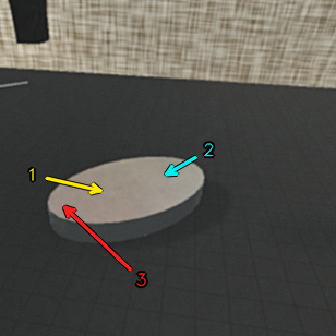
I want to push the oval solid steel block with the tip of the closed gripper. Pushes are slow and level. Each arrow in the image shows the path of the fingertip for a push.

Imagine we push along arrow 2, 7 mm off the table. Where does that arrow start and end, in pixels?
From [195, 157] to [166, 174]

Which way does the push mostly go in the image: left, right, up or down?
left

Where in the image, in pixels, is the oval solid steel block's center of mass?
[130, 194]

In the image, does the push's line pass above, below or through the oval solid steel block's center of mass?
Through it

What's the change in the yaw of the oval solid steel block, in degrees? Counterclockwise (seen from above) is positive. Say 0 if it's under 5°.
0
